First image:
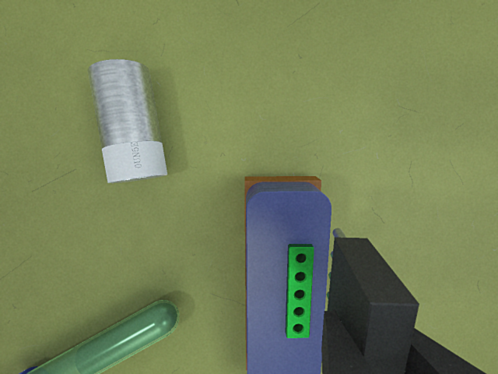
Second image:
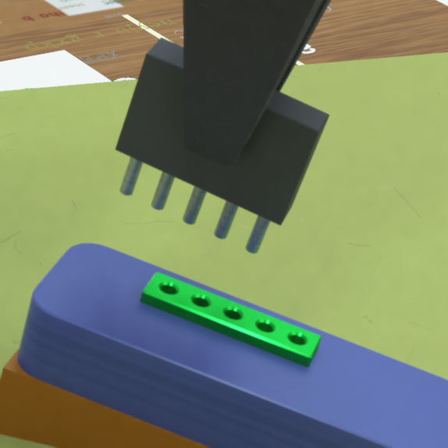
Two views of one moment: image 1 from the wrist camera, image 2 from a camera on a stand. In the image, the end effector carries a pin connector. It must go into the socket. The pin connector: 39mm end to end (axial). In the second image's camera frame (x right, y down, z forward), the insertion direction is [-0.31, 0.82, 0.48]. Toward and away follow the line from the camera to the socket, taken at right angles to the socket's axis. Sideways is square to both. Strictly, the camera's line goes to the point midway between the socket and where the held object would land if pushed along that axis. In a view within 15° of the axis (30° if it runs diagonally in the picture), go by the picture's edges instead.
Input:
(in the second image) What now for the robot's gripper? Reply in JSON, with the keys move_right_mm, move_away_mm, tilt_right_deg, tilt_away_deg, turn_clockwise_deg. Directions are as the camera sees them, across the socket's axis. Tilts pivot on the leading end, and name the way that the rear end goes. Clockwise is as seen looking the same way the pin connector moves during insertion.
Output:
{"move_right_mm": 16.0, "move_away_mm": -10.5, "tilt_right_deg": -3, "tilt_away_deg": 4, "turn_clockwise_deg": 0}
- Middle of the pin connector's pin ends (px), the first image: (333,274)
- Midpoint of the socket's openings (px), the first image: (299,294)
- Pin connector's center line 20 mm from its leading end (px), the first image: (351,318)
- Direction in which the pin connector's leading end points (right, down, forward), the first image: [0.05, -0.29, 0.96]
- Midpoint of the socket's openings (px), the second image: (233,313)
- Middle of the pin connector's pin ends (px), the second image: (189,220)
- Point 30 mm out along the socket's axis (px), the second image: (267,205)
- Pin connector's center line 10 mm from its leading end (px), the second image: (201,186)
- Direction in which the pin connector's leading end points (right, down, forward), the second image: [-0.36, 0.77, 0.53]
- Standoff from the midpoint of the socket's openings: 14.3 mm
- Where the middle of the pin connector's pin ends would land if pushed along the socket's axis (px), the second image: (174,270)
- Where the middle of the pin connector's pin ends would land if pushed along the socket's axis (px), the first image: (321,255)

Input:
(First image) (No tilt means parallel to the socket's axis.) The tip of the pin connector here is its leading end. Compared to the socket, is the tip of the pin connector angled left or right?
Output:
Right.

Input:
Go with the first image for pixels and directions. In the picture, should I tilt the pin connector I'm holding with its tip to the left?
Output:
Yes
